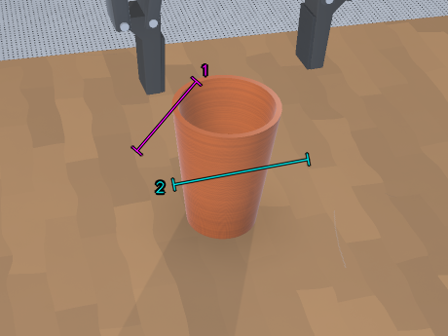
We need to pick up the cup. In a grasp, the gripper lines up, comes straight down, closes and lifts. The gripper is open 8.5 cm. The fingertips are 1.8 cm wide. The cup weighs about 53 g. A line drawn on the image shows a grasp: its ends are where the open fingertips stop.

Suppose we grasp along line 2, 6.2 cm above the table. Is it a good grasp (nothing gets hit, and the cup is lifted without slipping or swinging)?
No
